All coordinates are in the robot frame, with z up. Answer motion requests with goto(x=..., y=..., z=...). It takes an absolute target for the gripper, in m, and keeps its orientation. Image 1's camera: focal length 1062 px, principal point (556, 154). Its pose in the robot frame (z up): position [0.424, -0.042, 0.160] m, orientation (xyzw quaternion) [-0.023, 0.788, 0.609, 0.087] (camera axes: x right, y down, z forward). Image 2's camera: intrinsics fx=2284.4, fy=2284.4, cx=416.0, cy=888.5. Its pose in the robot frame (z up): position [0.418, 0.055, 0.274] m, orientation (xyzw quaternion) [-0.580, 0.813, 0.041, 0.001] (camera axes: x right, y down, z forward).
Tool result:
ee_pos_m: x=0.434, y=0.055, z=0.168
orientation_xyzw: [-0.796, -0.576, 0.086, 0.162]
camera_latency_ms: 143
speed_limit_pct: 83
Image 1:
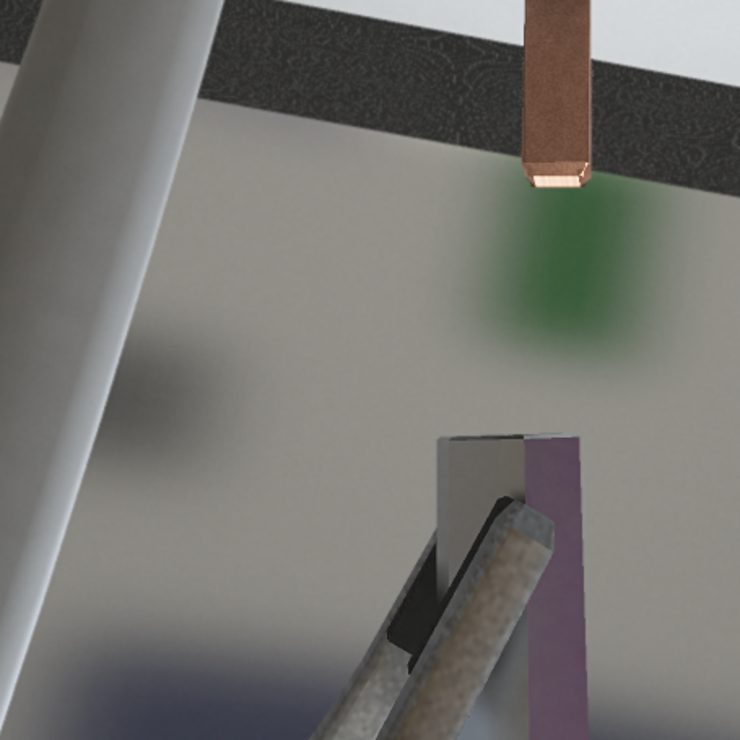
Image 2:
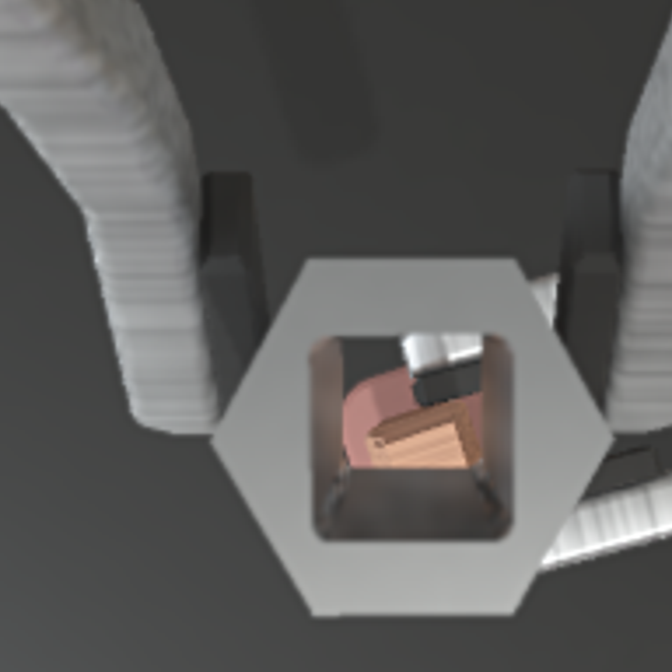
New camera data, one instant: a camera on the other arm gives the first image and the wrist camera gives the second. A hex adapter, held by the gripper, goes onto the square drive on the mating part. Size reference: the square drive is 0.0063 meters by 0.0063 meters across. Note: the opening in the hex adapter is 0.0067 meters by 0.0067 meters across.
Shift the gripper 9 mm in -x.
goto(x=0.425, y=0.055, z=0.168)

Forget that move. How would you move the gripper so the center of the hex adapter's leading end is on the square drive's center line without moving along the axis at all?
goto(x=0.430, y=0.055, z=0.167)
